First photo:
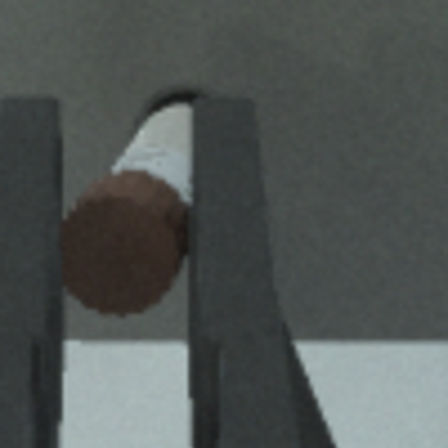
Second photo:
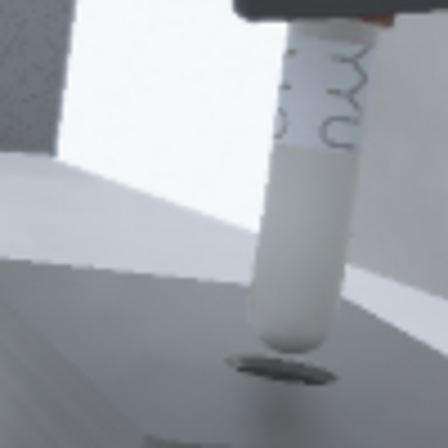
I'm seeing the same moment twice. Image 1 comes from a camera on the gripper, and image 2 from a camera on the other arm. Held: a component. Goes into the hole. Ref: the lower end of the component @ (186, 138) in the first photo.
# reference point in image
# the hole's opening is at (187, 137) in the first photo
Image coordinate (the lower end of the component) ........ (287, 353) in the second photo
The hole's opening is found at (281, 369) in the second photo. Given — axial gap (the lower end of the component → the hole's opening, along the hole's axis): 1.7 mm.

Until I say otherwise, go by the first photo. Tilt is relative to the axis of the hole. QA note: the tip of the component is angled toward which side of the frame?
Right

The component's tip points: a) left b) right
b

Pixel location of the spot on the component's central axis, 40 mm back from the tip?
(118, 252)

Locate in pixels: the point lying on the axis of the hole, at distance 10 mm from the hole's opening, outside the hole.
(181, 162)

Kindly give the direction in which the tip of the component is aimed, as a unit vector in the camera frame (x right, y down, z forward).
[0.18, -0.31, 0.94]

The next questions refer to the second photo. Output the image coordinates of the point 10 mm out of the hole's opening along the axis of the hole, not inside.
(297, 270)

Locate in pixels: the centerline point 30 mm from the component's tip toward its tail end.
(331, 45)

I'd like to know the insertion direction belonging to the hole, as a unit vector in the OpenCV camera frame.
[-0.16, 0.95, 0.29]

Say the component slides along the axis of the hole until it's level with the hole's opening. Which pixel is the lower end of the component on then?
(284, 370)

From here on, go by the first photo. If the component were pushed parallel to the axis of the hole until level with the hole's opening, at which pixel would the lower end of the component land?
(187, 134)

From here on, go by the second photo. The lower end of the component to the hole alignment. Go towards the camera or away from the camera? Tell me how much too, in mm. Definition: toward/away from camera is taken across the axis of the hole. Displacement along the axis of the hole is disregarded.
towards, 0.1 mm

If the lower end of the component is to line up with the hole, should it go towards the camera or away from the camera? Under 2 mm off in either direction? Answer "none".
none
